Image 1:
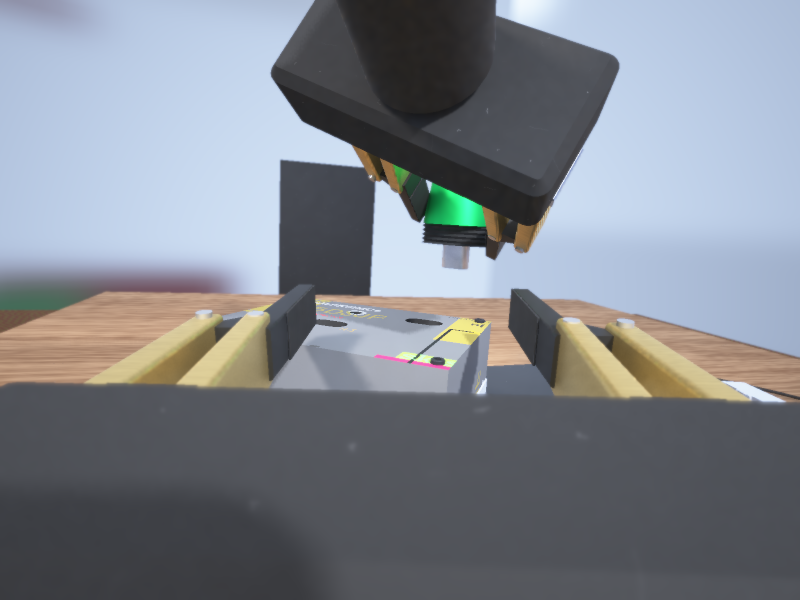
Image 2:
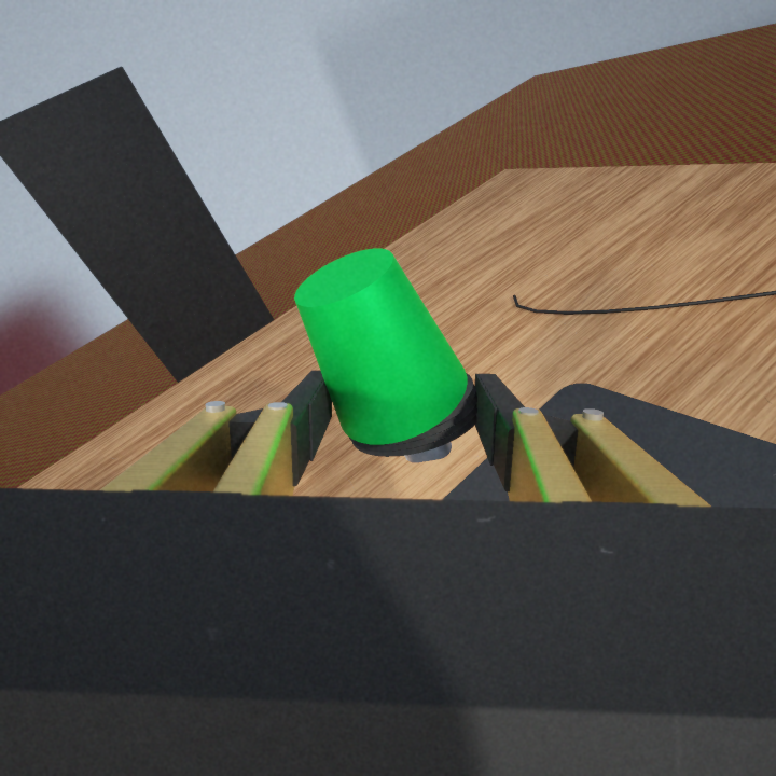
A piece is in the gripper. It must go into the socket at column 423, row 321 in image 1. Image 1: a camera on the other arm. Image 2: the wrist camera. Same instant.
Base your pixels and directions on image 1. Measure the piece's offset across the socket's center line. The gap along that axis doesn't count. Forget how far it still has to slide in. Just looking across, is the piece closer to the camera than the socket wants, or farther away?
farther away
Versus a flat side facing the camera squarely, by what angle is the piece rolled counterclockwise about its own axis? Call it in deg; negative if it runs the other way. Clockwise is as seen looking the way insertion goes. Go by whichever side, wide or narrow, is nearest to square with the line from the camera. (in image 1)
-21
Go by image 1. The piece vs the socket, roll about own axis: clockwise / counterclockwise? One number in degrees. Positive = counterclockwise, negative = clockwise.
-8
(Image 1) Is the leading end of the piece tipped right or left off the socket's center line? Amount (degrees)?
0 degrees
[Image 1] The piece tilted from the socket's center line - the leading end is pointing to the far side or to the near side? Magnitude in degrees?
Far side, 1 degree
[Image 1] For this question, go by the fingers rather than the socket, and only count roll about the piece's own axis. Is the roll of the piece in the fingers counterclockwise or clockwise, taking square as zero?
Clockwise
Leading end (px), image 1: [454, 268]
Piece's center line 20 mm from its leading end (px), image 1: [457, 236]
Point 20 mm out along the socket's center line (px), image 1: [426, 283]
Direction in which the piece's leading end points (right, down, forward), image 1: [-0.05, 0.98, 0.18]
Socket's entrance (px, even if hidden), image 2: [466, 659]
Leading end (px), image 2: [428, 452]
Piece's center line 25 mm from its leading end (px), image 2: [404, 401]
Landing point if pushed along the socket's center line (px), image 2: [449, 494]
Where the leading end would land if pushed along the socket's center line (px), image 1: [451, 304]
